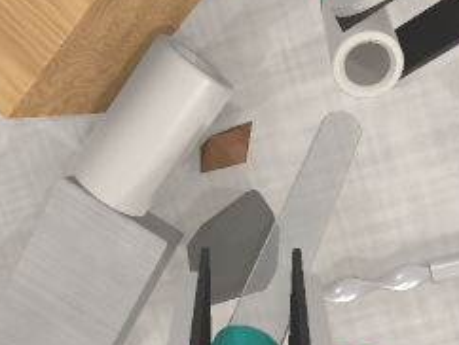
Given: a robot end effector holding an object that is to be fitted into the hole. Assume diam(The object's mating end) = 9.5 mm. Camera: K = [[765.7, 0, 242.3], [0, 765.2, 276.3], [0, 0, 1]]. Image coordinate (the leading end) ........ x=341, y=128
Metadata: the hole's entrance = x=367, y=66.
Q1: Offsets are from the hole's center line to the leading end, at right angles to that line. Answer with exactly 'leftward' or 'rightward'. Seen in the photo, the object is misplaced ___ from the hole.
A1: leftward

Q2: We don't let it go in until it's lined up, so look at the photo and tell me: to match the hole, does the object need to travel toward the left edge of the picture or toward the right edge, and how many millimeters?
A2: Toward the right edge, 8.6 mm

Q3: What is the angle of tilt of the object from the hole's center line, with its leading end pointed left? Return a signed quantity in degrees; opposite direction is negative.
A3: -16

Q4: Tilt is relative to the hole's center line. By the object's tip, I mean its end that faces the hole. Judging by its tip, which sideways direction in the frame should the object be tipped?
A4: Left

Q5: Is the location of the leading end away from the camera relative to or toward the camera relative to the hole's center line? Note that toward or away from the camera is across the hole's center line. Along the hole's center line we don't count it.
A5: away

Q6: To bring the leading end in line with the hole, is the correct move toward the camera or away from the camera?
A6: toward

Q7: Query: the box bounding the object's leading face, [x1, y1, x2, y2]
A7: [322, 111, 360, 144]

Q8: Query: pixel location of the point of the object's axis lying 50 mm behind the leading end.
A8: x=285, y=262

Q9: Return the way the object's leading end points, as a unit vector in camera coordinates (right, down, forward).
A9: [0.29, -0.62, 0.73]

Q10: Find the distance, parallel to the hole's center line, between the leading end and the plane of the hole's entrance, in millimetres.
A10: 7.3 mm

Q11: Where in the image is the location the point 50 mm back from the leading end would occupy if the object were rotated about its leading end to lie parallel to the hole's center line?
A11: x=365, y=265

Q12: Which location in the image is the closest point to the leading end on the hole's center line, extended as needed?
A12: x=371, y=80

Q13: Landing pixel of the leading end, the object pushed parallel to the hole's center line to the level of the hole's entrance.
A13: x=338, y=113
